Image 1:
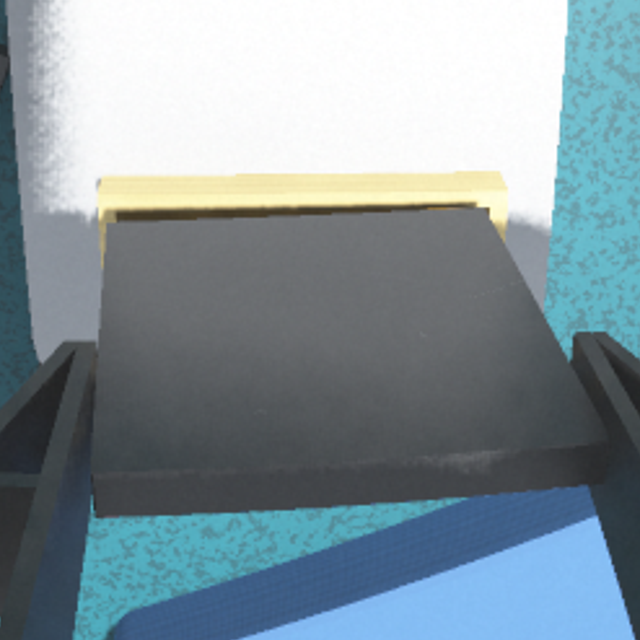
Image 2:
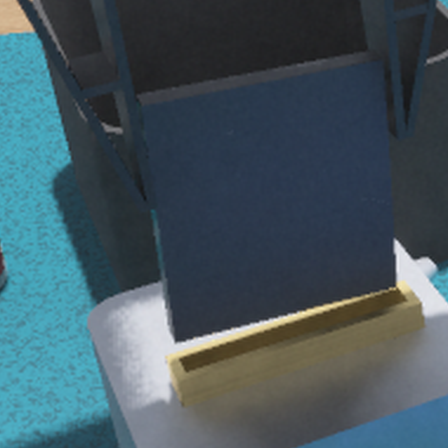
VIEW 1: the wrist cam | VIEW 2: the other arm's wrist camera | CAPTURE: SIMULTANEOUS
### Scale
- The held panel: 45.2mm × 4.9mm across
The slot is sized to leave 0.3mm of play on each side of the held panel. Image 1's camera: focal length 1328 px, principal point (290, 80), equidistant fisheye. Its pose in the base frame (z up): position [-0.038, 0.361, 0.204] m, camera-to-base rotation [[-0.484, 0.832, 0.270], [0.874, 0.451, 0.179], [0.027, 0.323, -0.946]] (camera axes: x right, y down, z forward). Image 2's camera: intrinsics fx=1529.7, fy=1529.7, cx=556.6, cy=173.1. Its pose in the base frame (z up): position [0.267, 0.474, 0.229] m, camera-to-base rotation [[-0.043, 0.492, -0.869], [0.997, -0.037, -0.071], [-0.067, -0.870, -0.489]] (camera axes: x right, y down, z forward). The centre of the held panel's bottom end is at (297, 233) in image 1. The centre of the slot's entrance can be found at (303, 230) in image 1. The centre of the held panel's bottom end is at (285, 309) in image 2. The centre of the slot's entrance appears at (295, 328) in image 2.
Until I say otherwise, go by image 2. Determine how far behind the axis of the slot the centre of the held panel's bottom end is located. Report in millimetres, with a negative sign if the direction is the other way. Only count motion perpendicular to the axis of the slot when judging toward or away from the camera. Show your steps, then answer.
Image 2: leading end at (285, 309), slot at (295, 328)
Image 1: leading end at (297, 233), slot at (303, 230)
Let g be the gap along the axis, d the offset away from image 2's camera, and s the offset to the right in image 2
s ≈ -1.2 mm
In image 2 it looks 4.1 mm out along the axis: 0.83 g + 0.55 d = 4.1
In image 1 it looks 0.3 mm out along the axis: 0.43 g - 0.86 d + 0.26 s = 0.3
Solving: g = 4.1 mm, d = 1.3 mm
=> 1.3
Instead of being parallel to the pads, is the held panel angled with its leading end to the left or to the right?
Left
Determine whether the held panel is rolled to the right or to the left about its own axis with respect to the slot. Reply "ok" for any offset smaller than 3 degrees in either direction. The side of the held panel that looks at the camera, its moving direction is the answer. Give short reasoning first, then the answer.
Across its leading end, its midline runs from (172, 338) to (393, 282)
Matched to the slot, that would run from (172, 338) to (393, 282)
So it's rolled about 0°
=> ok
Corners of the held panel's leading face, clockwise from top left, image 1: (106, 221), (484, 206), (481, 243), (108, 259)
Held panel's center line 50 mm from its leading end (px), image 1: (356, 482)
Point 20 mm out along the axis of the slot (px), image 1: (310, 308)
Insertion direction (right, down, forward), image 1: [-0.03, -0.32, 0.95]
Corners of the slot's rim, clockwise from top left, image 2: (178, 357), (398, 287), (408, 300), (185, 372)
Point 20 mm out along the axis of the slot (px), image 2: (279, 243)
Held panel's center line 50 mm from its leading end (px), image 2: (262, 78)
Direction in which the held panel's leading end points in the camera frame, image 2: [0.00, 0.89, 0.47]
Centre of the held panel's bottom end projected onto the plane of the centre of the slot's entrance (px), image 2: (289, 326)
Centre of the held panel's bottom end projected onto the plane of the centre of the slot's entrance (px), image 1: (296, 219)
